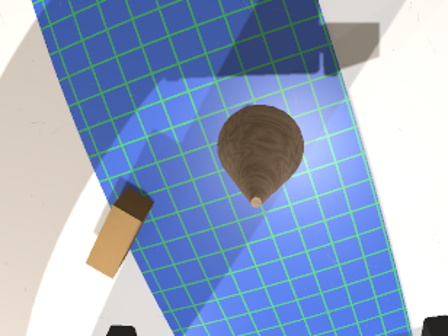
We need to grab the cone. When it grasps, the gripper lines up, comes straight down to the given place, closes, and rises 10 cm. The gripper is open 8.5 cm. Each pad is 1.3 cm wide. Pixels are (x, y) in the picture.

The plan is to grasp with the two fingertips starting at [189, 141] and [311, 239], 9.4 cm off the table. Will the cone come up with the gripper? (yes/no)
yes
